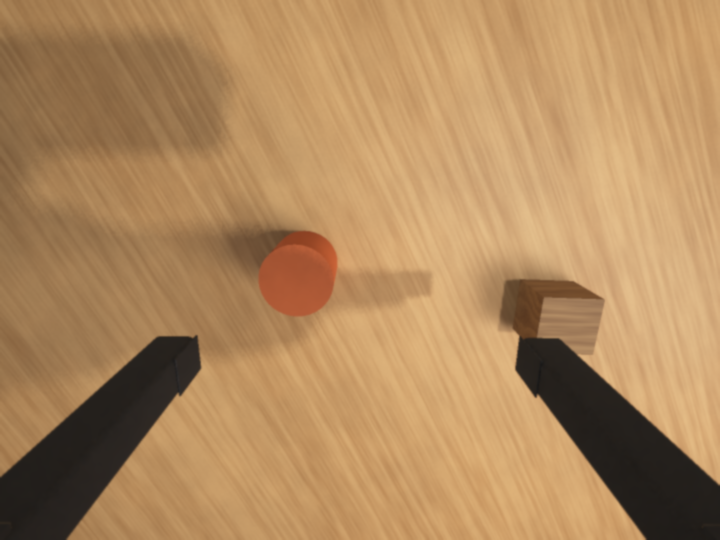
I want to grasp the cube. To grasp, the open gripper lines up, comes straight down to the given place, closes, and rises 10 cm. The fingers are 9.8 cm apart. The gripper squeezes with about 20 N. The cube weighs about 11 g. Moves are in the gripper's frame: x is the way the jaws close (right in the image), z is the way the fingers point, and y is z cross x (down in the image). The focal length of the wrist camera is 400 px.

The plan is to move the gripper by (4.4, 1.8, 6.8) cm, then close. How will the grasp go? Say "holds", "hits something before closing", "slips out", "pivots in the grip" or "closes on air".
hits something before closing

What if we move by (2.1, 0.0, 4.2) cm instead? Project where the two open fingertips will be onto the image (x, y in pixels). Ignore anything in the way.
(289, 303) and (528, 304)

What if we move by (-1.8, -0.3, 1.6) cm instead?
(164, 322) and (447, 323)

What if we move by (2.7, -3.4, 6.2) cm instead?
(308, 213) and (533, 214)

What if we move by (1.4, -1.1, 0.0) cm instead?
(242, 317) and (567, 318)
